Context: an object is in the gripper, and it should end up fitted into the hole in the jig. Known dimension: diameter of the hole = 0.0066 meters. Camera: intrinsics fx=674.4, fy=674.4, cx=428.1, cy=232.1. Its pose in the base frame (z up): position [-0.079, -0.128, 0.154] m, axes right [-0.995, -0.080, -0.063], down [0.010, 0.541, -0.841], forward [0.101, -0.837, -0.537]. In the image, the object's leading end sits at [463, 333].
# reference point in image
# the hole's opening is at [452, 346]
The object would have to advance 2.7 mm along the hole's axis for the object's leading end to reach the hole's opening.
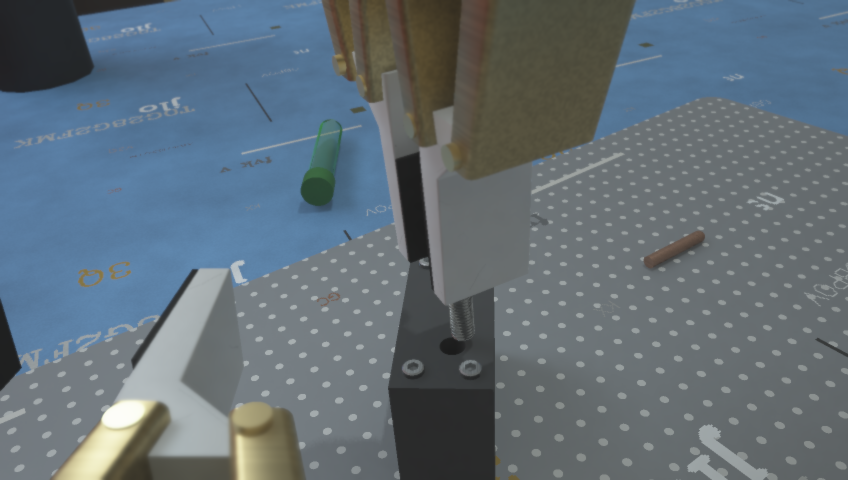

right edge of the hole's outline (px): [465, 345]
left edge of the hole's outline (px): [439, 346]
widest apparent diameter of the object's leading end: 23 px
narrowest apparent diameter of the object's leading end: 16 px
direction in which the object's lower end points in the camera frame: [0.09, 0.83, 0.55]
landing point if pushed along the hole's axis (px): [463, 341]
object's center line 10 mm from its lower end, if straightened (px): [461, 302]
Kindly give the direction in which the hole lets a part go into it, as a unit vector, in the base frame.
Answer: [0.00, 0.00, -1.00]
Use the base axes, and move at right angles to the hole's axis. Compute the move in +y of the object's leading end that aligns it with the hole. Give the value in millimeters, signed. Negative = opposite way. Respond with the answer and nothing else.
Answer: 1.6
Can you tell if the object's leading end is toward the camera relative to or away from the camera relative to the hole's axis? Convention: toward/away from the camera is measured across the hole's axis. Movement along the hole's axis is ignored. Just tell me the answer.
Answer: away
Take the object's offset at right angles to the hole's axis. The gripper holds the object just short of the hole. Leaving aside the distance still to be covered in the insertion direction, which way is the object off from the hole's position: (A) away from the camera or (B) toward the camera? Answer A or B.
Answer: A
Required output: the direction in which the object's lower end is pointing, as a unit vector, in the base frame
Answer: [-0.02, -0.02, -1.00]
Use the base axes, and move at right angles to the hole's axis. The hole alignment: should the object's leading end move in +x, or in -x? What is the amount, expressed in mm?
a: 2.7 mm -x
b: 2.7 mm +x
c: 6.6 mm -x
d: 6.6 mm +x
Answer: b
